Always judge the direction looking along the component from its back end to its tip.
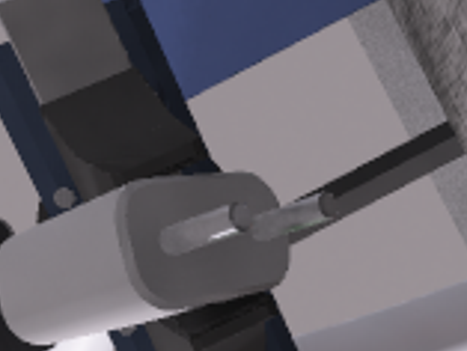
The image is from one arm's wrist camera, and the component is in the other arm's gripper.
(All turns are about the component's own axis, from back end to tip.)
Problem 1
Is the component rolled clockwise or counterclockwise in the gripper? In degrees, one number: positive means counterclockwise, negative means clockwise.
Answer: 15
